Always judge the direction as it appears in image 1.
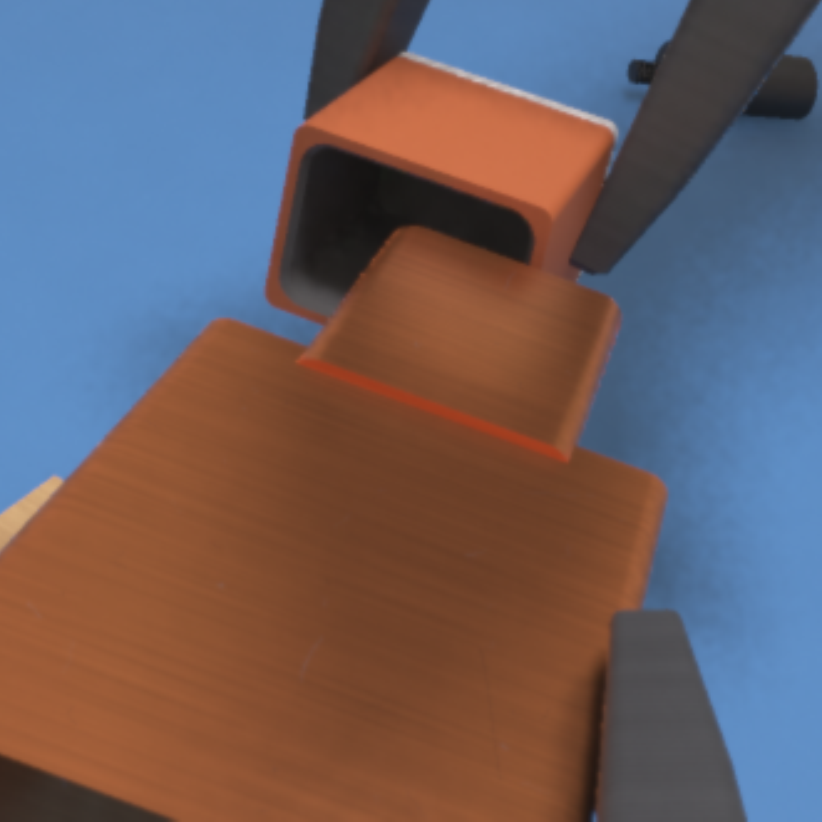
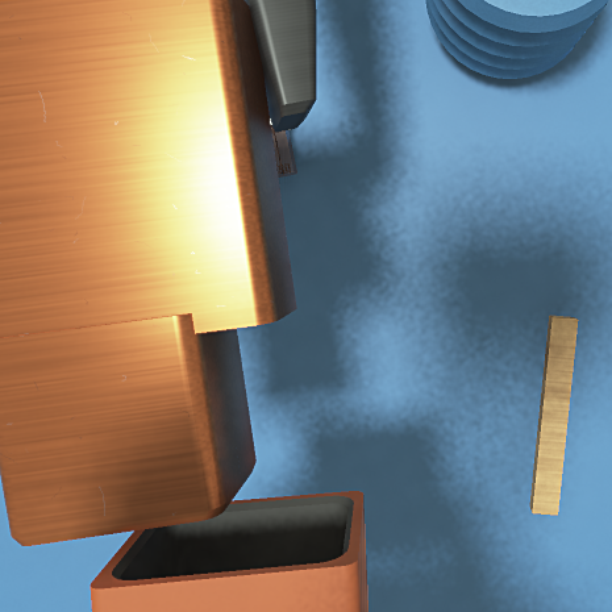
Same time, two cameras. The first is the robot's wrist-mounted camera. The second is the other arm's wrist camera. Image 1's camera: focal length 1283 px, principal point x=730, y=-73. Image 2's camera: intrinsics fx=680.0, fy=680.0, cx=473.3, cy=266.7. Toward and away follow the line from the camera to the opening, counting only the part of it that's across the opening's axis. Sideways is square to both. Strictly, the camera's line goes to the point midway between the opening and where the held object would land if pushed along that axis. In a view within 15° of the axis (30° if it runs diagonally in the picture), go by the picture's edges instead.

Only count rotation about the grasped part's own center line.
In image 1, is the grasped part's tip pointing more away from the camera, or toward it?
away
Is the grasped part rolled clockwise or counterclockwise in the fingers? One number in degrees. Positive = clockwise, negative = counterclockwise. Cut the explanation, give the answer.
+19
